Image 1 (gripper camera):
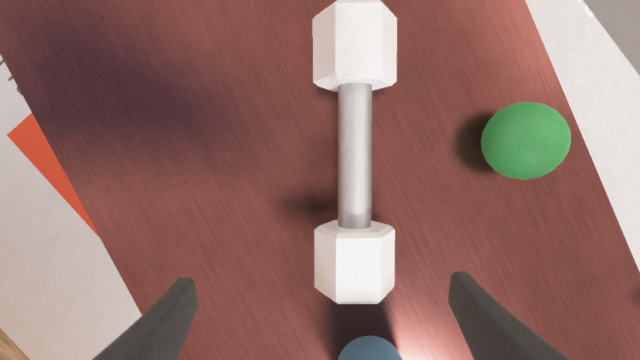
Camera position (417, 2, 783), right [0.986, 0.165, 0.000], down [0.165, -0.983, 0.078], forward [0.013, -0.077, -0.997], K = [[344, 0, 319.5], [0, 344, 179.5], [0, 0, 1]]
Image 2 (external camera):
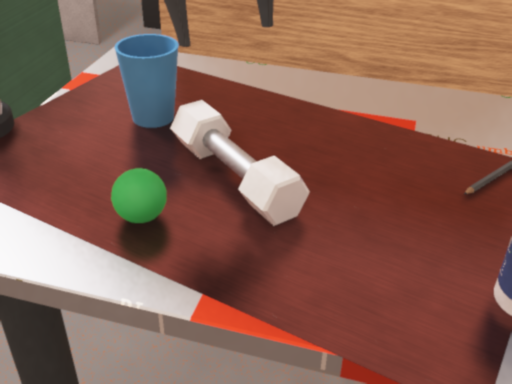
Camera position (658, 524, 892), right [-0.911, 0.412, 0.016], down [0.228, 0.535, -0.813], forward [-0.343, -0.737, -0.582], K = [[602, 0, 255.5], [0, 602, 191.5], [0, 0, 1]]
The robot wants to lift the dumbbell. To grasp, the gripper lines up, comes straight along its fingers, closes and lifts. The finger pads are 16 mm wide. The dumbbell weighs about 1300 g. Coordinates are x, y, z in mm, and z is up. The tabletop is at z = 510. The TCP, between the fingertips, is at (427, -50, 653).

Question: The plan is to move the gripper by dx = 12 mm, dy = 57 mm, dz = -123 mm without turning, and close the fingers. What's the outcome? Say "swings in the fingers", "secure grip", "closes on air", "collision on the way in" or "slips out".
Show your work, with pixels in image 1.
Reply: Open fingertips: (283, 152) and (417, 149)
Their height above the table: 20 mm
Way in: clear.
The fingers overlap it by 20 mm from their tips.
Width at the pads: 23 mm
Once gripped, the pads press on it head-on.
Weight: about 1300 g
Center of mass: (354, 156)
The pads can hold that.
Answer: secure grip

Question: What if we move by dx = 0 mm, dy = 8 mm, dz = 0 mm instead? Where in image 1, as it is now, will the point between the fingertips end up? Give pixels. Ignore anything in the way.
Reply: (326, 270)

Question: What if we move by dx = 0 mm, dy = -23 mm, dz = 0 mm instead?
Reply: (313, 345)

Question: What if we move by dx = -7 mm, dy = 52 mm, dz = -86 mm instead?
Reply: (324, 152)

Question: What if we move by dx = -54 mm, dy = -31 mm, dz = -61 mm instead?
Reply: (219, 284)

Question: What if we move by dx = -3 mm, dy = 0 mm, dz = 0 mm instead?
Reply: (316, 288)

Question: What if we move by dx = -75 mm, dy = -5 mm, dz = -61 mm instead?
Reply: (188, 234)
